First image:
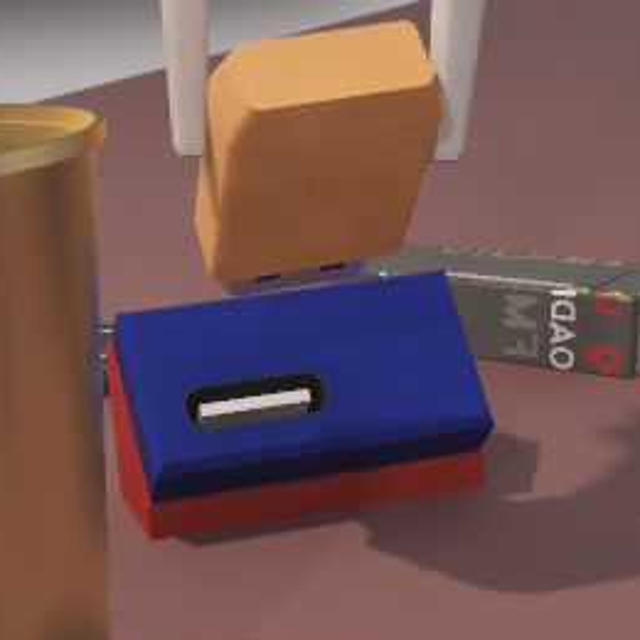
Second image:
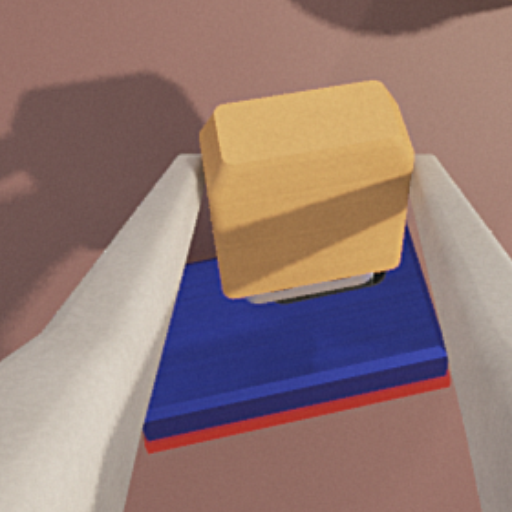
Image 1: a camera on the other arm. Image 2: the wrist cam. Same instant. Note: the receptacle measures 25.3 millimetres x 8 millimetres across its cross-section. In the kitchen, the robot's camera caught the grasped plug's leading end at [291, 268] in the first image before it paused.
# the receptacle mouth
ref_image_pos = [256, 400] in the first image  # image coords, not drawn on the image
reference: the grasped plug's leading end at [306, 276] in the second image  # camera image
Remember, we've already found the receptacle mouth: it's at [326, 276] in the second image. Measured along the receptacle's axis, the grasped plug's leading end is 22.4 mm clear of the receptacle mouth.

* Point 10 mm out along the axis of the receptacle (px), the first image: [265, 371]
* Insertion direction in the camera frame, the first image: [-0.12, 0.33, 0.93]
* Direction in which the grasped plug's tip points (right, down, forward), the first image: [-0.07, 0.34, 0.94]
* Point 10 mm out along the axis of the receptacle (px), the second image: [324, 252]
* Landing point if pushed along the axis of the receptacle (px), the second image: [312, 330]
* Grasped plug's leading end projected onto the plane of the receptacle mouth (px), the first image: [269, 340]

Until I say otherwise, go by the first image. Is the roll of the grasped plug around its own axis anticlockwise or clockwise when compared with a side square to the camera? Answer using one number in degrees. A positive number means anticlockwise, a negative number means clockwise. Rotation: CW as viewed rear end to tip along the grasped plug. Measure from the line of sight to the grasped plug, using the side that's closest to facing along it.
25

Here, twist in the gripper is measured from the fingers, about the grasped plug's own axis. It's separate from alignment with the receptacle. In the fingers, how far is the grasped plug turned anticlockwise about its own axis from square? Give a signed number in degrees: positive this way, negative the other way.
12

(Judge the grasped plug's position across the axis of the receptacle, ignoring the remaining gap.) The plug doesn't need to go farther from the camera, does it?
No, it doesn't.

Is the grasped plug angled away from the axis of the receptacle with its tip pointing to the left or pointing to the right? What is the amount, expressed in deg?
Right, 3 degrees

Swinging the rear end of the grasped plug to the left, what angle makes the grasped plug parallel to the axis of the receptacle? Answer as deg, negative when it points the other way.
-3
